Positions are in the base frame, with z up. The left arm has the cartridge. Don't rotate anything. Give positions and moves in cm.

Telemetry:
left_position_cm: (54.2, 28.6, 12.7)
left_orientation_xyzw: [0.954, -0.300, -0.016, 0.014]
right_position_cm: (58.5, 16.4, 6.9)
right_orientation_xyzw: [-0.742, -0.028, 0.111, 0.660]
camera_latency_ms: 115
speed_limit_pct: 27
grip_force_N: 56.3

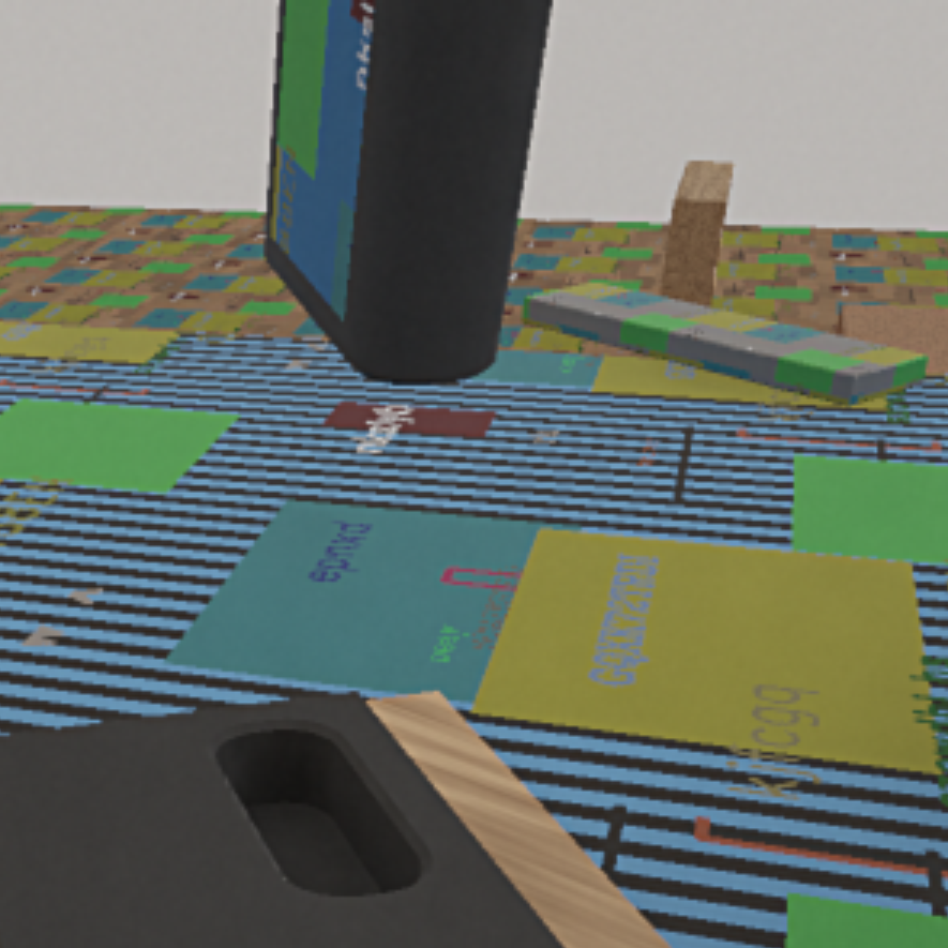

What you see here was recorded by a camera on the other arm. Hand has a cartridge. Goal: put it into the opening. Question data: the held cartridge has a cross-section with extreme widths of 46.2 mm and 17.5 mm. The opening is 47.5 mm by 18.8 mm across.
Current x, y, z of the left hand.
(54.2, 28.6, 12.7)
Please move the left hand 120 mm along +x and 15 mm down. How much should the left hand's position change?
(12.0, 0.0, -1.5)
